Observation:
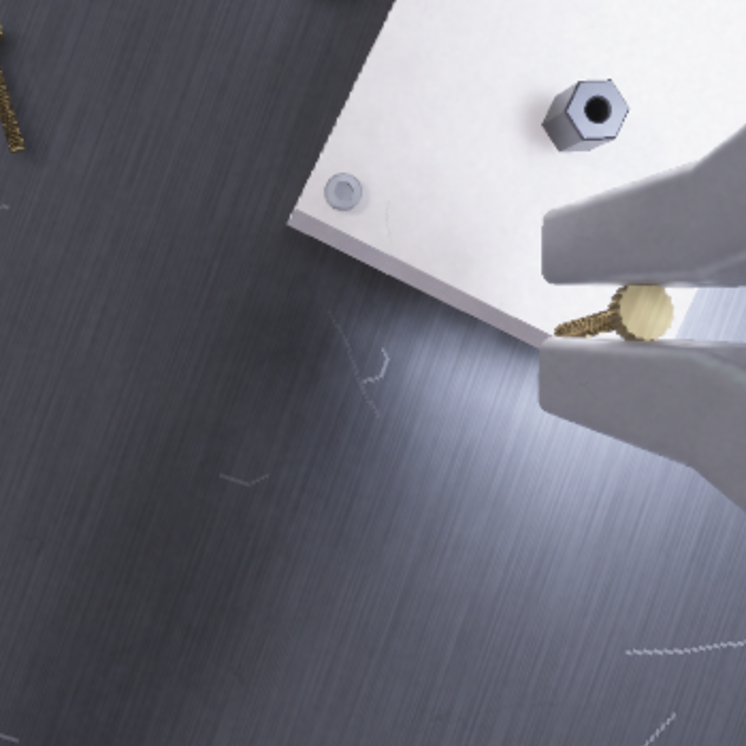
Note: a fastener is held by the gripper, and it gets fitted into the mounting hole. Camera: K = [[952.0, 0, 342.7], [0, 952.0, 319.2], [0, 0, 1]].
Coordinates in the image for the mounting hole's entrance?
[598, 109]
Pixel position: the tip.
[562, 333]
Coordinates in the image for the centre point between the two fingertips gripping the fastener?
[619, 312]
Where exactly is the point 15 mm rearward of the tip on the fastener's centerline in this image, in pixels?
[614, 319]
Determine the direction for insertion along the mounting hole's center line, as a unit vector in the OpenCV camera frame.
[-0.11, -0.02, 0.99]
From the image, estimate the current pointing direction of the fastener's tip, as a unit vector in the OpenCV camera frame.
[-0.20, 0.14, 0.97]
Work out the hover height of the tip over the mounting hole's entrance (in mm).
9.8
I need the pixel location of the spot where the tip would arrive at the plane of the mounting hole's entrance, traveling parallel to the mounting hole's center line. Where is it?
[540, 331]
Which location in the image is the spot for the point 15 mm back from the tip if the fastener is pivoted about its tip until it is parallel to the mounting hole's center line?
[603, 337]
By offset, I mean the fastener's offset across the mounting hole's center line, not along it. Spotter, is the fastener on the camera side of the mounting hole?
Yes
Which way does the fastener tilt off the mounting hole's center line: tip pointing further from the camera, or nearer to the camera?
nearer
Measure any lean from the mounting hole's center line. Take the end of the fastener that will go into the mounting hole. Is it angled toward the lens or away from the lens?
Toward the lens
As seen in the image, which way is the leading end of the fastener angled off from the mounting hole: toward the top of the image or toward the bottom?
bottom
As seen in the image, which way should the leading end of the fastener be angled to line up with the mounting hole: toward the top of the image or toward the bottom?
top
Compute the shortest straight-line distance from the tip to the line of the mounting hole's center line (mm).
34.6
